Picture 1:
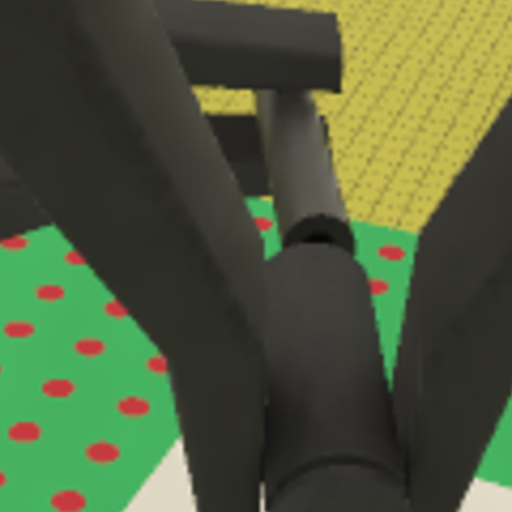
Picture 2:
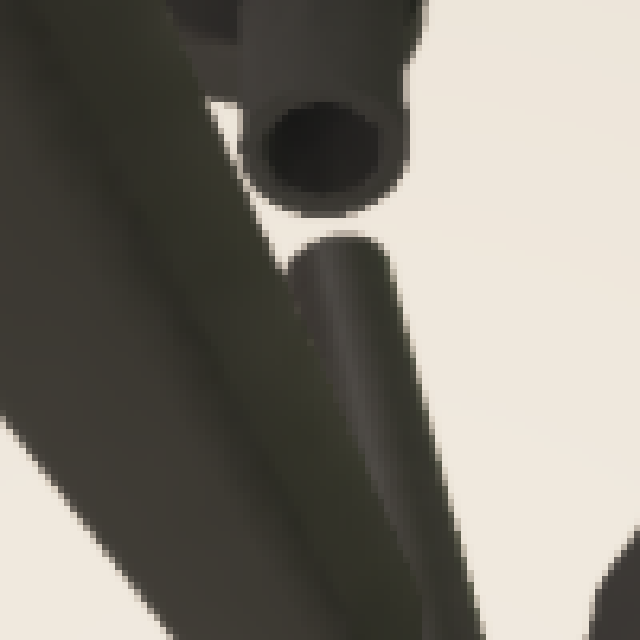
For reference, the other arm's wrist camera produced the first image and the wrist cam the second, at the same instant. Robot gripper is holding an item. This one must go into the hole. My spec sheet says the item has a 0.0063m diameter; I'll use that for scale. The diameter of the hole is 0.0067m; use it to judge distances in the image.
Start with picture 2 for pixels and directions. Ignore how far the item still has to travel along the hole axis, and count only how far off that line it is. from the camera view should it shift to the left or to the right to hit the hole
to the left
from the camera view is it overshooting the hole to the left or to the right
to the right
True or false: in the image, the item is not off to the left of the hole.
True
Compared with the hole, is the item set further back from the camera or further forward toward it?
Further back
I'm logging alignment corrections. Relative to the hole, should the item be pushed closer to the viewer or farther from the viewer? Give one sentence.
It should be pushed closer to the viewer.
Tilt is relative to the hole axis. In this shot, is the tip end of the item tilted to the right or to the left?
It's tilted to the left.
